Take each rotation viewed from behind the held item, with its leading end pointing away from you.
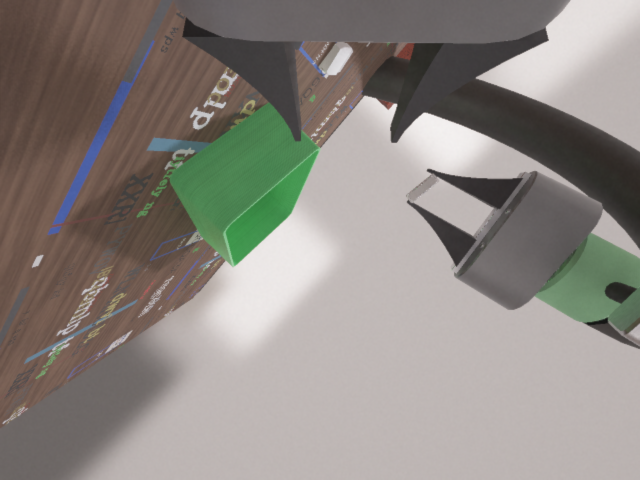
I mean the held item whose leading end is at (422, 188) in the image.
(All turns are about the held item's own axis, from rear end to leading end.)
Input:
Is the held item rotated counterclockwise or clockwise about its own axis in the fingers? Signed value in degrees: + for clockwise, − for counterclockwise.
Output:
-19
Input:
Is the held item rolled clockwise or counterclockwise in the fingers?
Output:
Counterclockwise
